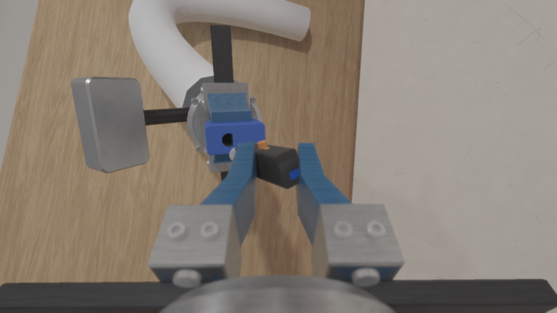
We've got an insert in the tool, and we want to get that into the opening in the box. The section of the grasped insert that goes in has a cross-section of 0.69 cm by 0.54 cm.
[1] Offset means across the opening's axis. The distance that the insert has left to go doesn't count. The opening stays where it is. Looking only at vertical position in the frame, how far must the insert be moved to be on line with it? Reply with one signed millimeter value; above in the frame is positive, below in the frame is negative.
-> +5 mm

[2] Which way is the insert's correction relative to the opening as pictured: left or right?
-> Left

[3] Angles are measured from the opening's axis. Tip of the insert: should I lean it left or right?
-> Right.

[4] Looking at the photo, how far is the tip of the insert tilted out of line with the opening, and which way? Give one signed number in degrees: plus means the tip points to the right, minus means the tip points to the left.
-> -17°

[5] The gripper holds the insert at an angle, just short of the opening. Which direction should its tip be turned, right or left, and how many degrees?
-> Right, 17 degrees

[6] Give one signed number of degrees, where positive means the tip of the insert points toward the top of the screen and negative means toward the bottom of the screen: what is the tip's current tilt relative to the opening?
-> -6

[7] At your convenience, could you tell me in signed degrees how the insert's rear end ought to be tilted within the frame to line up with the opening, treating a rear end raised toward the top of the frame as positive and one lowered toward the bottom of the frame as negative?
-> -6°

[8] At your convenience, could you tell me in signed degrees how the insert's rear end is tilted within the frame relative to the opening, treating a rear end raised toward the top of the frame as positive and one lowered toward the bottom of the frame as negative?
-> +6°

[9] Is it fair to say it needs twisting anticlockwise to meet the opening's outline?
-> No

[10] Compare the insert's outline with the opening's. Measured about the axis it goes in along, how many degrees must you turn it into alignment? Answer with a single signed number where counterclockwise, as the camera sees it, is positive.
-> -13 degrees
